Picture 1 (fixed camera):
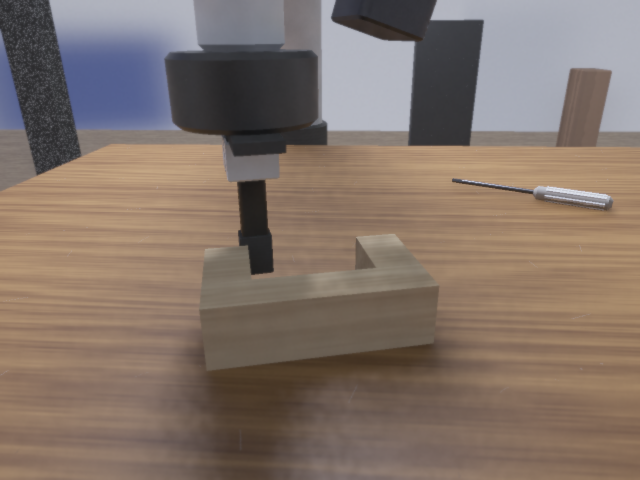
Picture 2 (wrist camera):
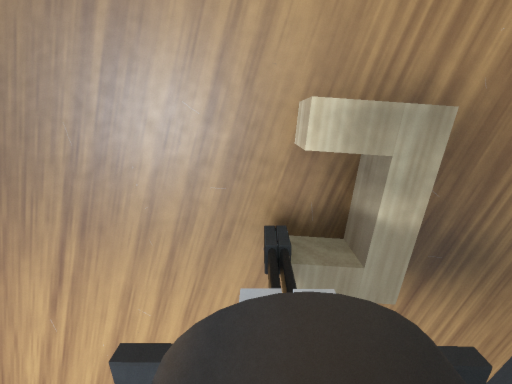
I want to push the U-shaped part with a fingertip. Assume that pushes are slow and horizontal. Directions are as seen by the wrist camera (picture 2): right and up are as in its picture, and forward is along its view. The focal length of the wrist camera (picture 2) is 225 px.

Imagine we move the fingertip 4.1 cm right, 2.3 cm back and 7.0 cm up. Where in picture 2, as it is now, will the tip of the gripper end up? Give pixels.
(359, 109)

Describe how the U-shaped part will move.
It slides, and turns clockwise by about 20° (seen from above).

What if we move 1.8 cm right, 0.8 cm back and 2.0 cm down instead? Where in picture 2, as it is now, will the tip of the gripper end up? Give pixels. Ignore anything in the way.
(306, 276)

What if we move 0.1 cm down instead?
(274, 239)

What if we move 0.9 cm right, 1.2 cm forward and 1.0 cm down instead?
(286, 249)
